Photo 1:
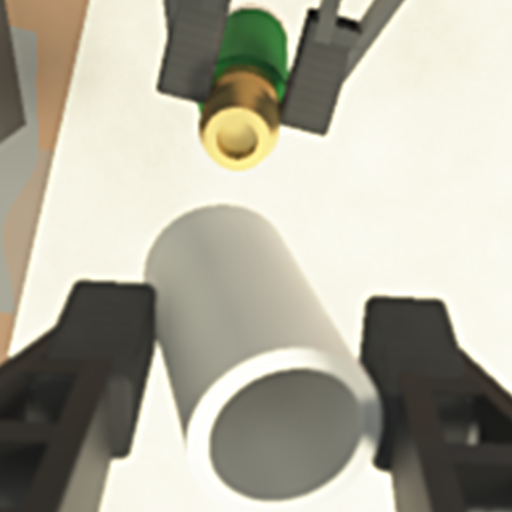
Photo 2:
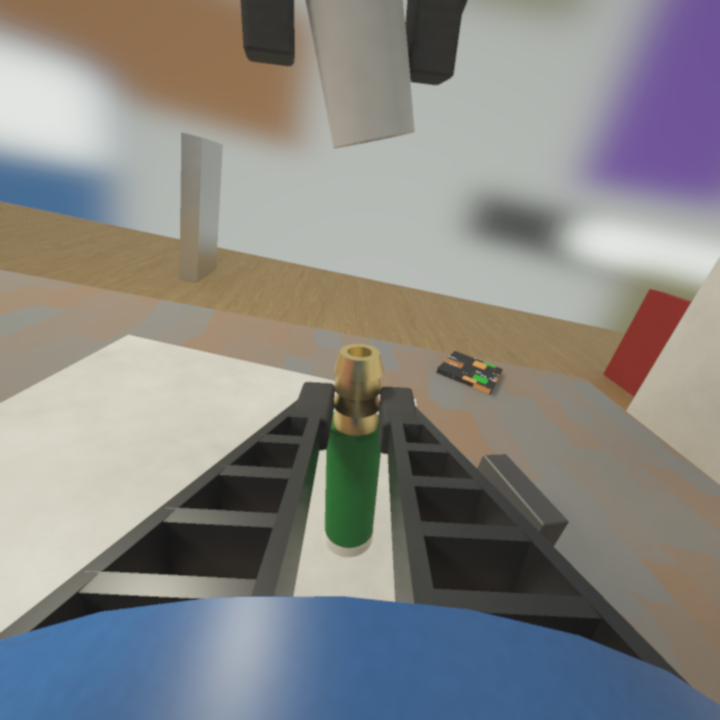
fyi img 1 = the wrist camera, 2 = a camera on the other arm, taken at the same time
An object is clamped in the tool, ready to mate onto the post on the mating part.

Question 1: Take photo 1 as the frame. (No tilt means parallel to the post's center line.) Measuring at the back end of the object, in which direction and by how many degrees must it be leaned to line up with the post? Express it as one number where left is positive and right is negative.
+14°
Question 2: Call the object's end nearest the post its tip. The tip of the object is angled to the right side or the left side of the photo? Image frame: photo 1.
It is angled to the left side.
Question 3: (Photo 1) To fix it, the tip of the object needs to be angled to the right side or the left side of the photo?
It needs to be angled to the right side.
